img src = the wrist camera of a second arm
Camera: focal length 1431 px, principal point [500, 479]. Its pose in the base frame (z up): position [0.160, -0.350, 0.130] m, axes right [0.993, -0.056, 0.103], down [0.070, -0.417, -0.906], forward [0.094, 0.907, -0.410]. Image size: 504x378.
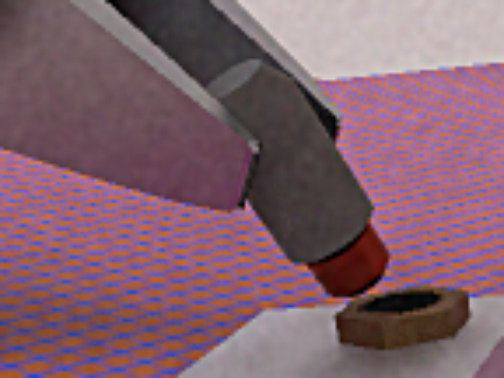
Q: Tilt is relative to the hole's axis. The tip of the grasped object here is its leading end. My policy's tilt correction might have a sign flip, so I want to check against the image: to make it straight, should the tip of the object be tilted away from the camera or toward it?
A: The tip should be tilted toward the camera.
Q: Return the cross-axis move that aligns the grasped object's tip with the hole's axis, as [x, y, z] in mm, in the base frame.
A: [7.8, -4.7, 2.0]
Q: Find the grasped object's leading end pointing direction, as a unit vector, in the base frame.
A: [0.55, 0.20, -0.81]
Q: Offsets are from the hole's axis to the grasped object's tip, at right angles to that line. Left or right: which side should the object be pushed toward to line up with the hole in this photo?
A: right
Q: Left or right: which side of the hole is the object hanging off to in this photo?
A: left
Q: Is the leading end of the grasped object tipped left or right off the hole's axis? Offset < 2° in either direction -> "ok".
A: Right
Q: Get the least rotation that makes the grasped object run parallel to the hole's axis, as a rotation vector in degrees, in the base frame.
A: [-14, 22, -5]
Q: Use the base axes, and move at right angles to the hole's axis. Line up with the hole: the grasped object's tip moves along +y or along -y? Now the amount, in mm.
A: Unclear from this view: probably between 8.0 mm -y and 6.0 mm +y. I'd look again from closer, or from another side.
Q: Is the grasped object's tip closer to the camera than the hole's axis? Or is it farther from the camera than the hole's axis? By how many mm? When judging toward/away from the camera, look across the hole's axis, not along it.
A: Hard to tell from this view: somewhere between 6.0 mm closer and 8.0 mm farther. A closer look or another angle would help.
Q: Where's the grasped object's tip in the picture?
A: [362, 280]
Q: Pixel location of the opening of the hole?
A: [401, 302]
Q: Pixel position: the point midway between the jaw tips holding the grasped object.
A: [291, 164]
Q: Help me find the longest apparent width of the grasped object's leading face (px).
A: 53 px
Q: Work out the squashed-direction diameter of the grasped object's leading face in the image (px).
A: 22 px
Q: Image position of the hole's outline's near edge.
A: [403, 312]
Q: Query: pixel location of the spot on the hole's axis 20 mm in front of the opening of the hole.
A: [388, 213]
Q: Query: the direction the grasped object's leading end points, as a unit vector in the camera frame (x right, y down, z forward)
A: [0.46, 0.69, 0.56]
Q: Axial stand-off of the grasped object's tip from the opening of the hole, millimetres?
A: 5.1 mm
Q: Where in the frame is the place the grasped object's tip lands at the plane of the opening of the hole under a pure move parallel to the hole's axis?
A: [366, 302]
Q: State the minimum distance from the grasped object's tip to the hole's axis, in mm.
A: 9.3 mm
